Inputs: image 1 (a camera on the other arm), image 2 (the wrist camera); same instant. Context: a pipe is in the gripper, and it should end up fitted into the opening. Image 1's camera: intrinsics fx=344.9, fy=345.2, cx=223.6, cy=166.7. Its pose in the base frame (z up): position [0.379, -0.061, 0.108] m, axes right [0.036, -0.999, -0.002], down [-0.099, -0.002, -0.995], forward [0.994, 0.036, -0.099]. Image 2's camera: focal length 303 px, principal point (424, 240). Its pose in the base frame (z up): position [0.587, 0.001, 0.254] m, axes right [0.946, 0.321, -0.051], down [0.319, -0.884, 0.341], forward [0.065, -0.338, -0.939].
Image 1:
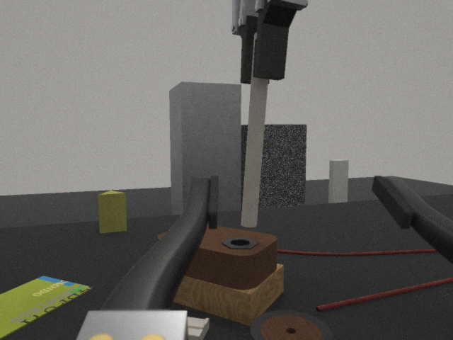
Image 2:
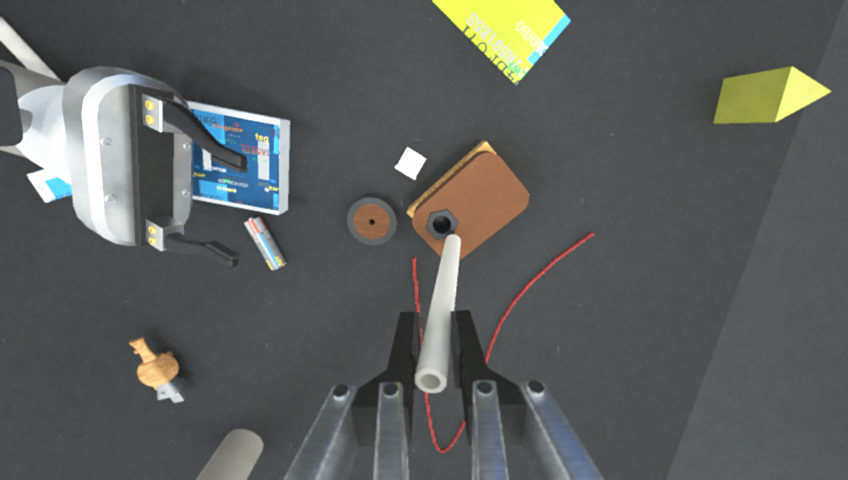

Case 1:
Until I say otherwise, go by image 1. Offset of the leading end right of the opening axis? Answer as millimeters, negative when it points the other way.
6.1
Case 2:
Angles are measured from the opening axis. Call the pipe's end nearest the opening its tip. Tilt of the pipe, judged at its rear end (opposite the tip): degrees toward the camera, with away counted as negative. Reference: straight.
5°
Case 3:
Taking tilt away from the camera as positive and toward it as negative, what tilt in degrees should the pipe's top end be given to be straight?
+5°
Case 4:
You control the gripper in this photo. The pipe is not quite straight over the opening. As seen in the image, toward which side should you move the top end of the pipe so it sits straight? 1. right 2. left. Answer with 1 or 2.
2
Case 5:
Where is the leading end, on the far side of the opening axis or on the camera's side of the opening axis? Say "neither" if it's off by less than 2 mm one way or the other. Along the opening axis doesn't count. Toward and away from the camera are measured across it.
Far side
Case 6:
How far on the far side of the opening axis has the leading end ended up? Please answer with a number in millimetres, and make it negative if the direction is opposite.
11.2
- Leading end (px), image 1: (248, 224)
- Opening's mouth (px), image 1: (240, 242)
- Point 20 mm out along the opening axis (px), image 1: (240, 213)
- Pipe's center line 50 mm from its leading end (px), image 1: (253, 156)
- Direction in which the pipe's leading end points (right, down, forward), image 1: [-0.06, 0.98, 0.18]
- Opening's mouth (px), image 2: (441, 225)
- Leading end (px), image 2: (453, 241)
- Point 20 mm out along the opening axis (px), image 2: (442, 233)
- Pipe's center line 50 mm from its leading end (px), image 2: (447, 273)
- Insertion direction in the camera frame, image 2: [0.05, -0.34, 0.94]
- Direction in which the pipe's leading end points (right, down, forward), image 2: [0.15, -0.37, 0.92]
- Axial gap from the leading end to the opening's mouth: 9.5 mm
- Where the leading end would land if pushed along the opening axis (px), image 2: (452, 237)
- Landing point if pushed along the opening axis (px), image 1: (248, 237)
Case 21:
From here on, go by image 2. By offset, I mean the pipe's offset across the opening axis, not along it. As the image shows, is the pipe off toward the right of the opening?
Yes
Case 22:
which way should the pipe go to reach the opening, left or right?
left
